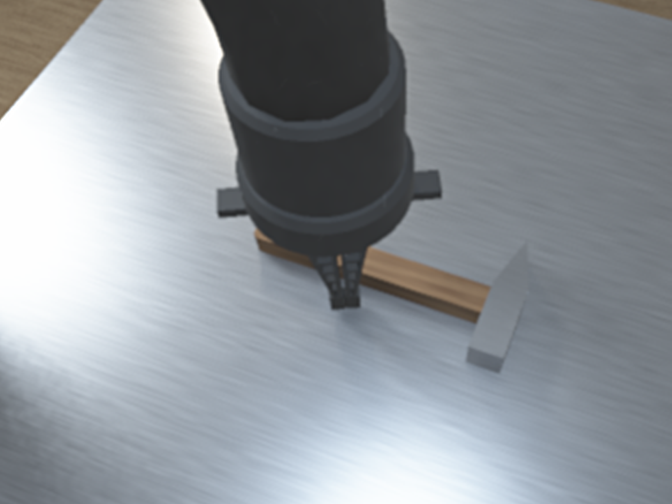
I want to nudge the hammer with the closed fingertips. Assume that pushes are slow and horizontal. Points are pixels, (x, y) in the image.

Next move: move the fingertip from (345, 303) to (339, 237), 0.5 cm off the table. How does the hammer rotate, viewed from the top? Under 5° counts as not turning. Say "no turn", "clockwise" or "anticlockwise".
clockwise
